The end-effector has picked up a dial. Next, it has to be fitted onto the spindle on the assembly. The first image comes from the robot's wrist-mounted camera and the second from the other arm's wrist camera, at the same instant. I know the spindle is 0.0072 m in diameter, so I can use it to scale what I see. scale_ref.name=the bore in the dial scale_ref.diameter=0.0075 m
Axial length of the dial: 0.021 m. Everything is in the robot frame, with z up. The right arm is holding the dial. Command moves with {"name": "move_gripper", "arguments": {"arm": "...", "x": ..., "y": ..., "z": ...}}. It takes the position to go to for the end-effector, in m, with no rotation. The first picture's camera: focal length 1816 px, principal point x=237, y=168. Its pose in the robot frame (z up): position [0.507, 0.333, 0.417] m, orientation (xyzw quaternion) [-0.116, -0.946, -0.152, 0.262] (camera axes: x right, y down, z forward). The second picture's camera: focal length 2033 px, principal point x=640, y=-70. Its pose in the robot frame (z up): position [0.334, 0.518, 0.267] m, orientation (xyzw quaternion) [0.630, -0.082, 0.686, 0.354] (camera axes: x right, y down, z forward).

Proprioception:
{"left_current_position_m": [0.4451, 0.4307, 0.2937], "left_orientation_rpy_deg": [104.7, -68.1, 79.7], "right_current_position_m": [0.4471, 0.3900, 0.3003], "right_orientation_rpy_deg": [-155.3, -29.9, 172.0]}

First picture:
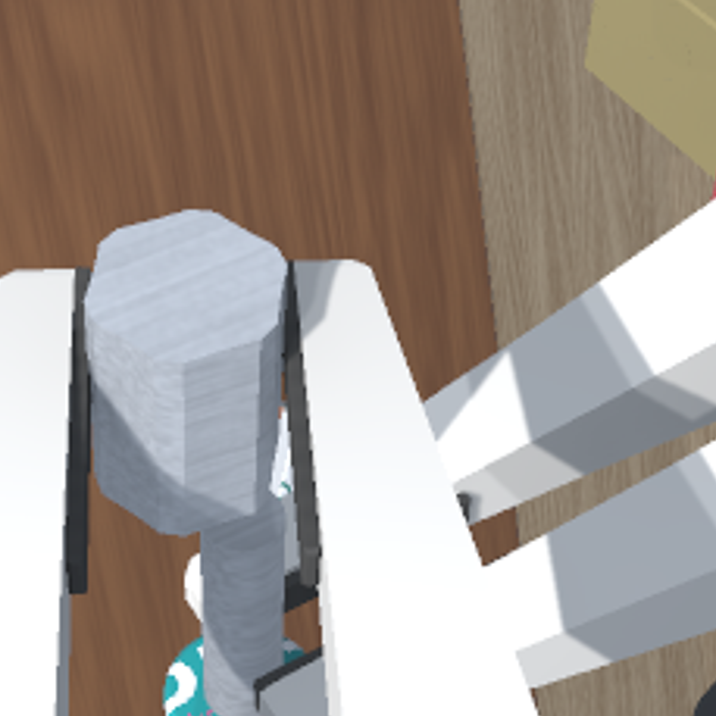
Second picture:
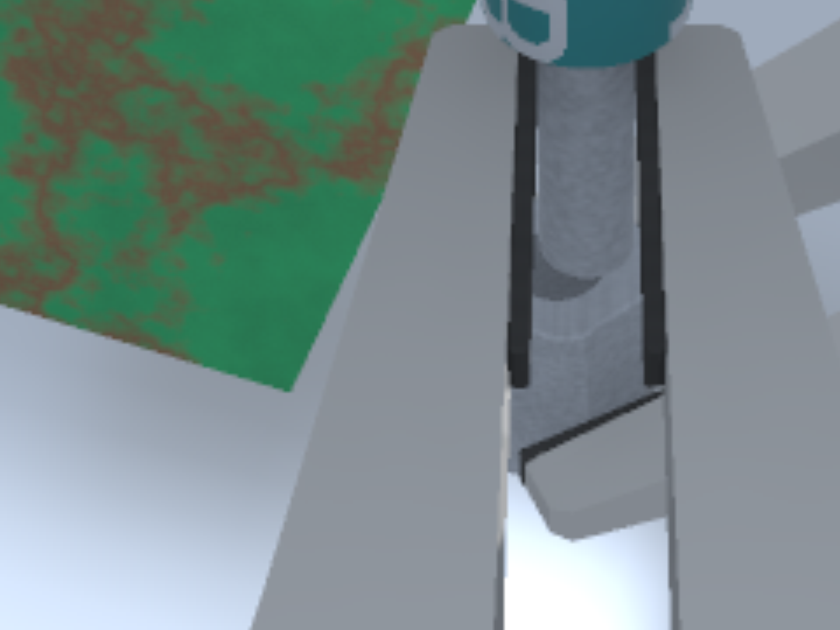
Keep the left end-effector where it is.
{"name": "move_gripper", "arguments": {"arm": "left", "x": 0.4451, "y": 0.4307, "z": 0.2937}}
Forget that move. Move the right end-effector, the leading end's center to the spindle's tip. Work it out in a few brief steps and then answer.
Now at [0.4471, 0.3900, 0.3003]
Move by [-0.0042, 0.0072, -0.0002]
x: 0.4471 - 0.0042 = 0.4429
y: 0.3900 + 0.0072 = 0.3972
z: 0.3003 - 0.0002 = 0.3001
Answer: {"name": "move_gripper", "arguments": {"arm": "right", "x": 0.4429, "y": 0.3972, "z": 0.3001}}
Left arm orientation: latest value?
[104.7, -68.1, 79.7]
